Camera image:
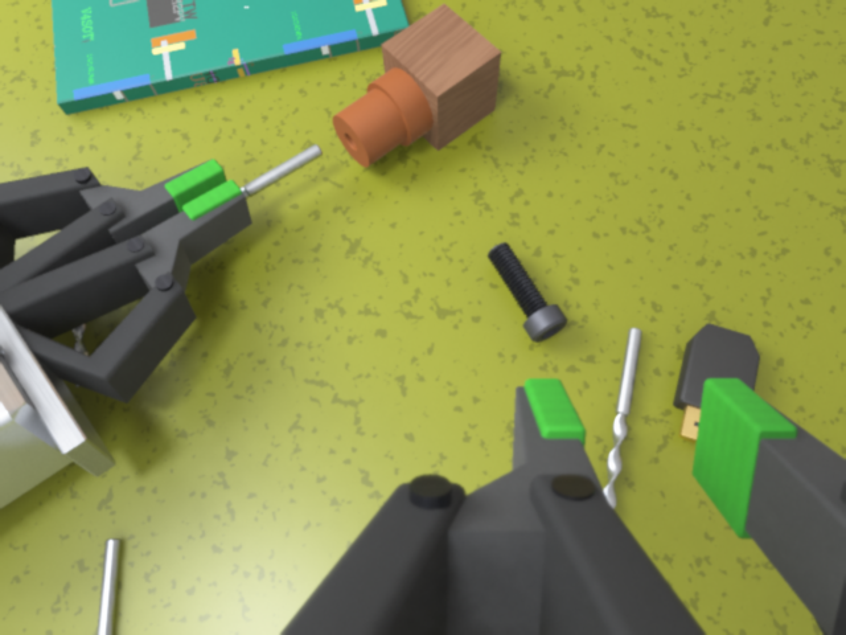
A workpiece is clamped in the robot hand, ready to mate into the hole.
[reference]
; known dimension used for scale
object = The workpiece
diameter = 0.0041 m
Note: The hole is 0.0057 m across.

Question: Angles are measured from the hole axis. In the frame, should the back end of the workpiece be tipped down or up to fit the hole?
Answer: down

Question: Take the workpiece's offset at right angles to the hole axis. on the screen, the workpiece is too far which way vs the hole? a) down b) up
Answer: b

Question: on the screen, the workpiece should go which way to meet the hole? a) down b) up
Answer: a
